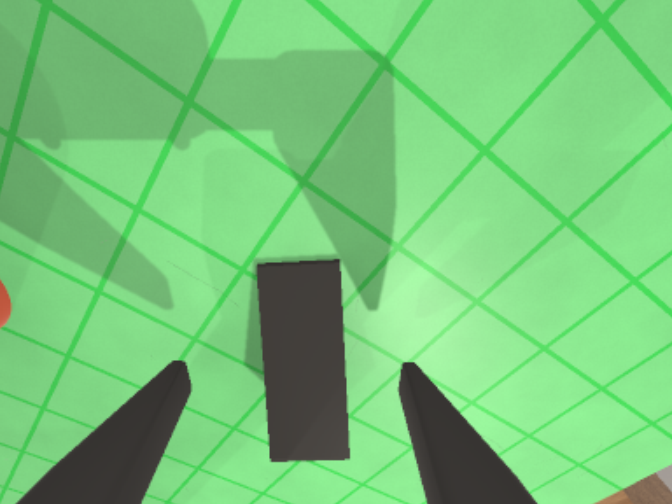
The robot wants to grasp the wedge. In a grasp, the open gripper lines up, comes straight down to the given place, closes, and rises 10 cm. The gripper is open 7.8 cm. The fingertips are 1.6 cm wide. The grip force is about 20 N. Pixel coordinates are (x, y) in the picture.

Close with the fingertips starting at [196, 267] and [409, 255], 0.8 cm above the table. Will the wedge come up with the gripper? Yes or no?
No
